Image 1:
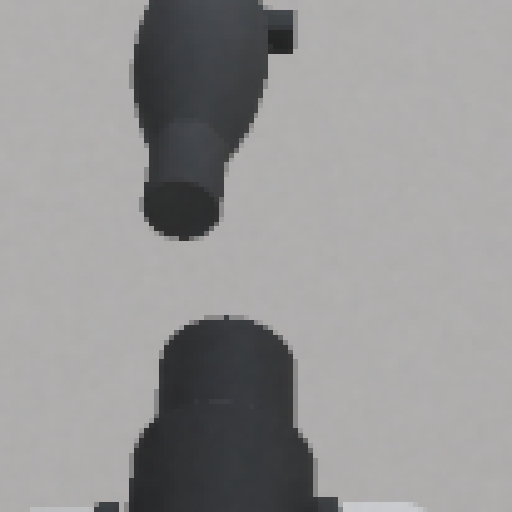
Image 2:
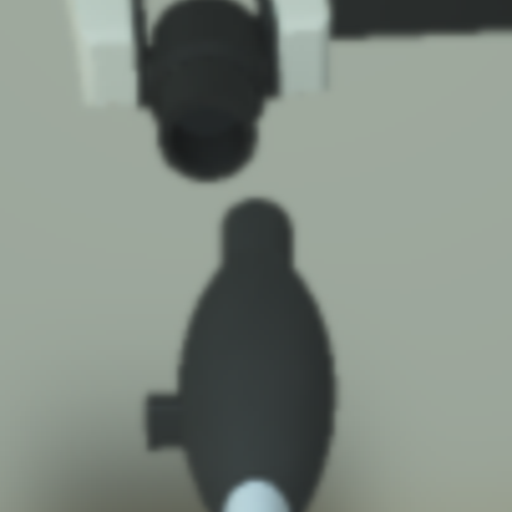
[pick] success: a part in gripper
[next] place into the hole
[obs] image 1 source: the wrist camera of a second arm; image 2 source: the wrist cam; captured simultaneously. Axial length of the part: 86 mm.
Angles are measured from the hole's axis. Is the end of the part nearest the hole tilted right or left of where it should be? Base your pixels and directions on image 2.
right
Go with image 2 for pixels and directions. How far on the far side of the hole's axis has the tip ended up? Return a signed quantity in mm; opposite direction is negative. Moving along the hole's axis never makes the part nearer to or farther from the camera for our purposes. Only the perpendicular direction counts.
-0.3
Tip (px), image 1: [181, 211]
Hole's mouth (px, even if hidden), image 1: [227, 366]
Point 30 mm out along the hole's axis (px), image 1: [237, 130]
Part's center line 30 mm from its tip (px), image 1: [206, 22]
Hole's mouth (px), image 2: [207, 139]
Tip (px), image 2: [256, 226]
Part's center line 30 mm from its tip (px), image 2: [256, 429]
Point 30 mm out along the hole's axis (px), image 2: [209, 302]
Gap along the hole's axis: 18.1 mm
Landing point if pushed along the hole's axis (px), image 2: [251, 135]
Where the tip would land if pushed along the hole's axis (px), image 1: [168, 362]
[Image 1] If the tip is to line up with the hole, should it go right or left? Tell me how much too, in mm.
Right, 5.0 mm
